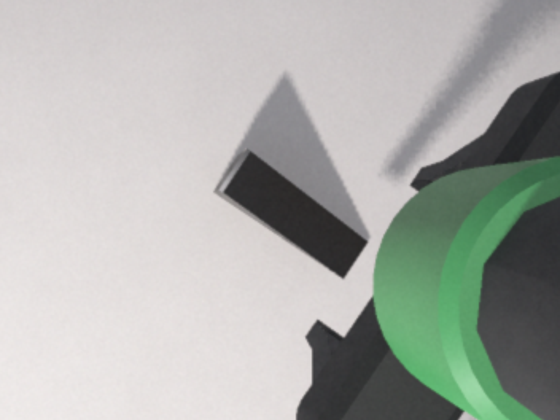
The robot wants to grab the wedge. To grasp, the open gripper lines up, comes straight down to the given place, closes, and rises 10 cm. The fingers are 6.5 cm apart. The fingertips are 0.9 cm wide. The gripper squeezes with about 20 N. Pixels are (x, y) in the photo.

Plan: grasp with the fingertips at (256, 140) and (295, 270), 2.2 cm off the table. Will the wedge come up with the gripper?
No.
